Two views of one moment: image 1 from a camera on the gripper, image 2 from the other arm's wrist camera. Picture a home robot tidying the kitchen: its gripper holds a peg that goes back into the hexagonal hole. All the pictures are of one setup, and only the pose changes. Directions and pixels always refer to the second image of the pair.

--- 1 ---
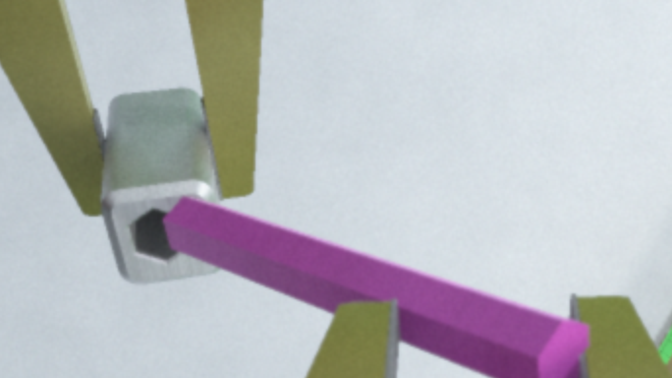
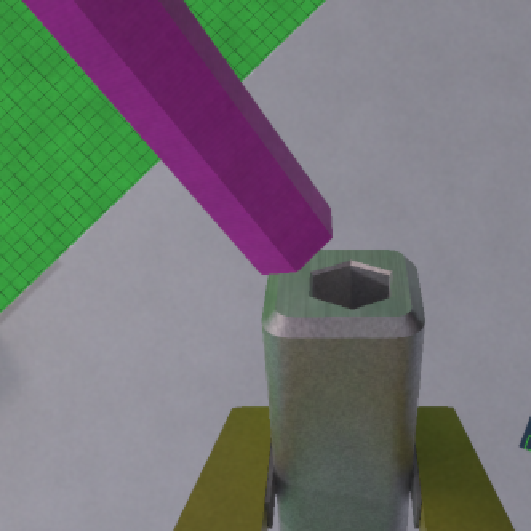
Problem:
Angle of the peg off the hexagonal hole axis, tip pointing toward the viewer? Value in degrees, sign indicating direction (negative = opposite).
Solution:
-10.7
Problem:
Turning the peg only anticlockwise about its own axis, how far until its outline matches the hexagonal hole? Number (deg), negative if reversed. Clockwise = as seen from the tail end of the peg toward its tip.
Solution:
0.1
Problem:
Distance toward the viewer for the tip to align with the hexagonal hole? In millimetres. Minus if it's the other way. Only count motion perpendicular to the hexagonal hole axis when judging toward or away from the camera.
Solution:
-6.5
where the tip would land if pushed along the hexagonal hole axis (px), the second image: (299, 311)
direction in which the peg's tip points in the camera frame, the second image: [0.51, 0.52, 0.68]

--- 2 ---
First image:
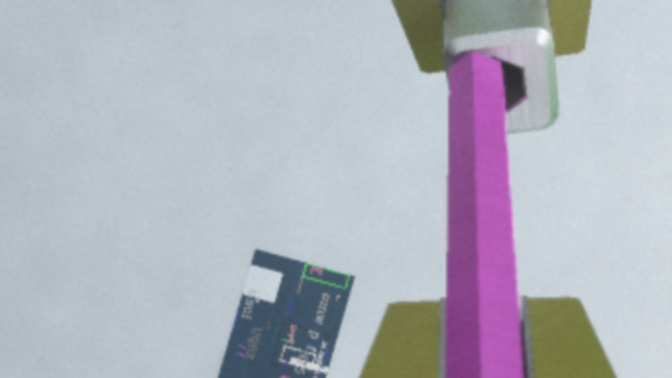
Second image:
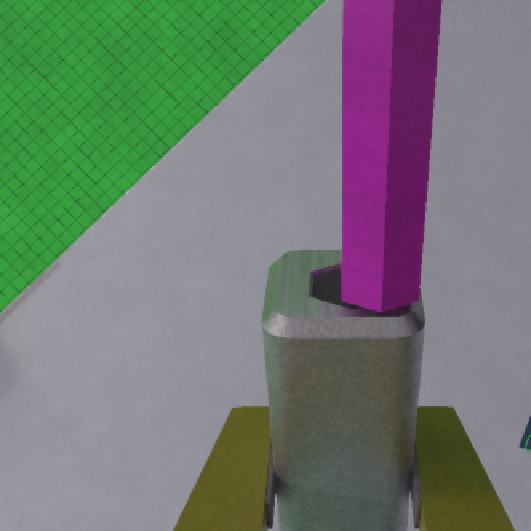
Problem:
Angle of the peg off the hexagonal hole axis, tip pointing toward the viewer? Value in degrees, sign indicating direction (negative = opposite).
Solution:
2.5
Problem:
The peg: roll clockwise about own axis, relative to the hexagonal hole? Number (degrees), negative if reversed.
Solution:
0.2
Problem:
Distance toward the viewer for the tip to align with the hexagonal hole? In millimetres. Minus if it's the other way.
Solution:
-2.3
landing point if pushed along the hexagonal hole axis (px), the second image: (379, 293)
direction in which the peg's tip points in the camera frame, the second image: [0.00, 0.78, 0.62]

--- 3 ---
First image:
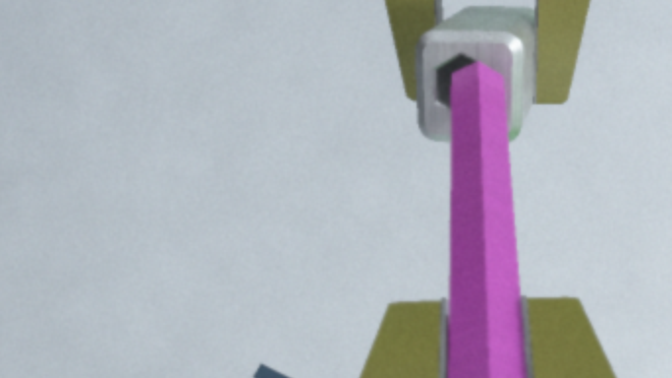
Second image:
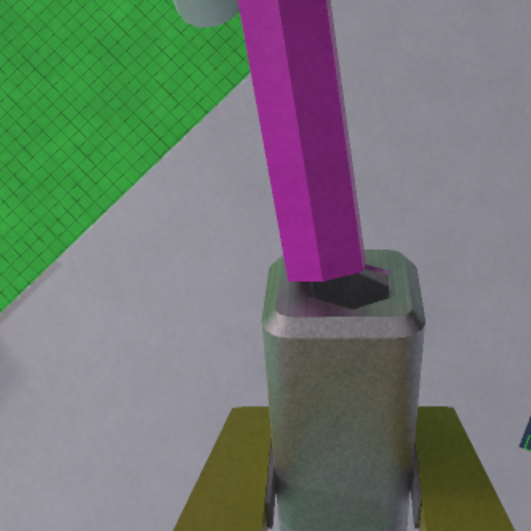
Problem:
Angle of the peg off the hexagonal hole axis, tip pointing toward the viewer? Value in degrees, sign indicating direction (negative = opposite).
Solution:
17.2
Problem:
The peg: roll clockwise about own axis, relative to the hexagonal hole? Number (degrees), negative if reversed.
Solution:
4.1
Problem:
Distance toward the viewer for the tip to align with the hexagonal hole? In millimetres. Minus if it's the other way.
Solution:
0.1
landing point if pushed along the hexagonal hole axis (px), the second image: (327, 283)
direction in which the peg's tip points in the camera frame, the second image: [0.15, 0.90, 0.40]

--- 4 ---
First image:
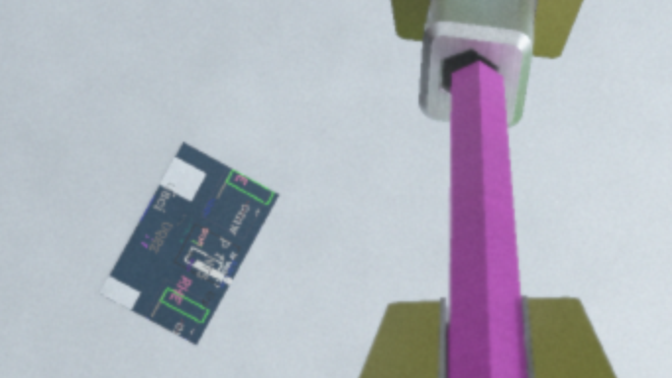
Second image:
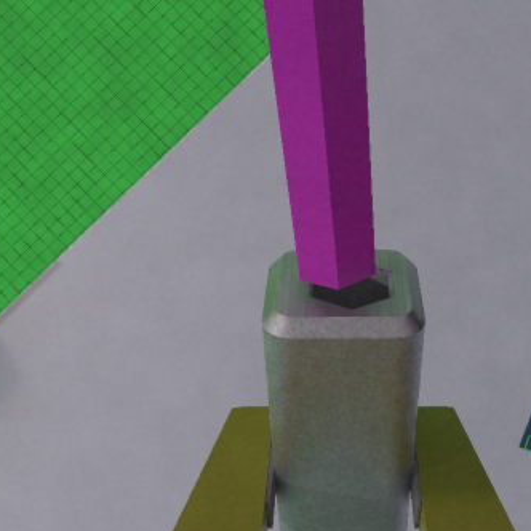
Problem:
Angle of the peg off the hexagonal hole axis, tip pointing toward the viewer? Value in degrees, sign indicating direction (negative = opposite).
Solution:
-3.4
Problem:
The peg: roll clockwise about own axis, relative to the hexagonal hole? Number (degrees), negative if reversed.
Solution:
-1.8
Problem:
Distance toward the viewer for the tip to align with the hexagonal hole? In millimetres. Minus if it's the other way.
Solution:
0.5
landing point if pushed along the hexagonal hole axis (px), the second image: (337, 281)
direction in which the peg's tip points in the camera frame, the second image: [0.07, 0.71, 0.70]
